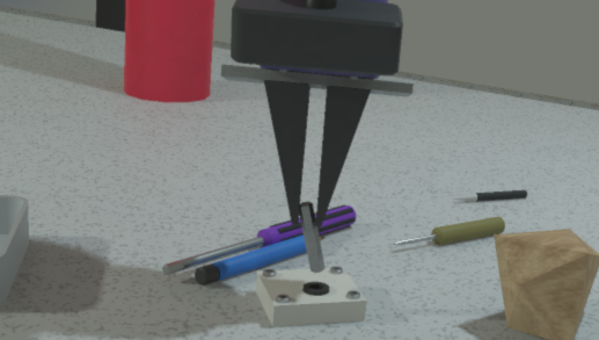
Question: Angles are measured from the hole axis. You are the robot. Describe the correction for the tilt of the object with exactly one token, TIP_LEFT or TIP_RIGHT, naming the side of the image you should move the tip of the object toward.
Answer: TIP_LEFT
